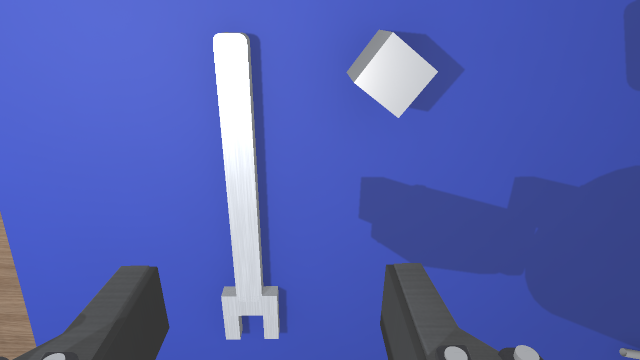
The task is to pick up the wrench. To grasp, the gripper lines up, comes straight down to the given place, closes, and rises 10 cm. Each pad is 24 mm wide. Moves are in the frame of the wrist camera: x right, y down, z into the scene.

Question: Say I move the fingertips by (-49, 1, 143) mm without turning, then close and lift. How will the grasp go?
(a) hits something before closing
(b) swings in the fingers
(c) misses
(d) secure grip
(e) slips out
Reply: d
